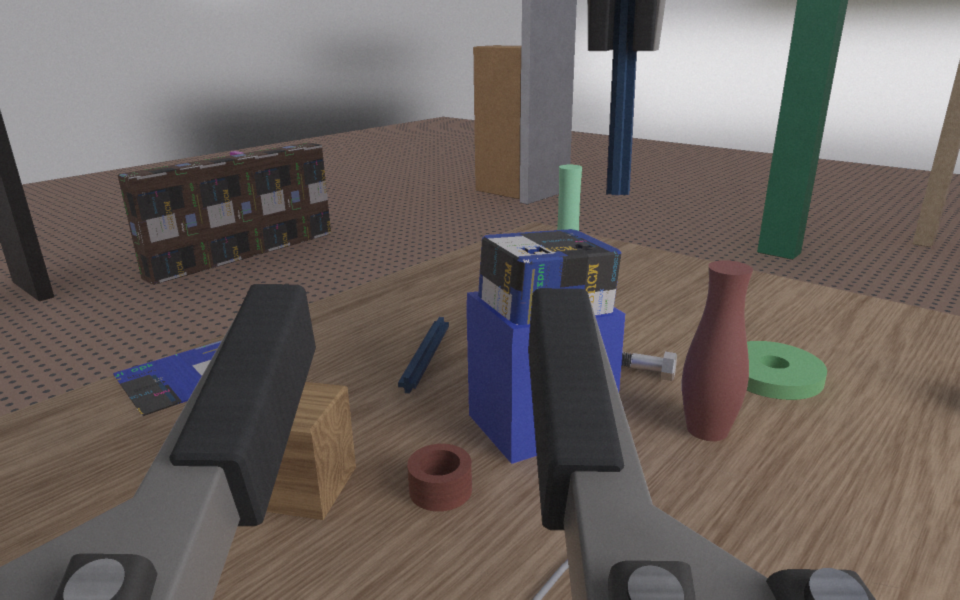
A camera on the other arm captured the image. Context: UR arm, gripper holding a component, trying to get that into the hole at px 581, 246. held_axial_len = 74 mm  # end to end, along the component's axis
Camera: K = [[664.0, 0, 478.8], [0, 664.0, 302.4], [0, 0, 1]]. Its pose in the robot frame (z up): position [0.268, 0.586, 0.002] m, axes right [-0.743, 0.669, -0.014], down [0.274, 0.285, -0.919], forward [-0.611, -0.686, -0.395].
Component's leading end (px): [617, 194]
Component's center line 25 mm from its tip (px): [620, 131]
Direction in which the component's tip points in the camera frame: [0.00, 0.97, 0.23]
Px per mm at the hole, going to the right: 2.5
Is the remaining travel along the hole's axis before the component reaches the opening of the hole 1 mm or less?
No
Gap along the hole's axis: 20.8 mm
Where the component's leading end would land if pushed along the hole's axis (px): [610, 243]
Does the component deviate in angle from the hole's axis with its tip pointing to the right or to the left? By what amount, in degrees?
Right, 4.9 degrees
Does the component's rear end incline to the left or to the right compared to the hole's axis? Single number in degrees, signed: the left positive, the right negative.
+4.9
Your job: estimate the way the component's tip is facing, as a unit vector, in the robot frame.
[0.12, 0.12, -0.99]
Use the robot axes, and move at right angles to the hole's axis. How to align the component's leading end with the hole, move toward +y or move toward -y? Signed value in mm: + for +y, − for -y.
-3.7
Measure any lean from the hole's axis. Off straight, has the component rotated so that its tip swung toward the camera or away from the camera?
Toward the camera
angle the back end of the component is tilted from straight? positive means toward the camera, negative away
-6.8°
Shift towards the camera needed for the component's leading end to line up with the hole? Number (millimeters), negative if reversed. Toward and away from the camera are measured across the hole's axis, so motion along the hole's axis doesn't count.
+9.6
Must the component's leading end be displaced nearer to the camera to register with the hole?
Yes
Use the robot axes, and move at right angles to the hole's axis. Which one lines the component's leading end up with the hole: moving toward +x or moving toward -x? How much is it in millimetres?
+x, 14.6 mm
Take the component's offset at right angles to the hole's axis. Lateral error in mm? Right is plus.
11.7 mm
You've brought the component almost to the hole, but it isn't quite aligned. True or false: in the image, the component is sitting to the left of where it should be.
False
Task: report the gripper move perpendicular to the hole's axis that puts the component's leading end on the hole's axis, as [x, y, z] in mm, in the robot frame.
[14.6, -3.7, 1.3]
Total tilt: 8.3 degrees
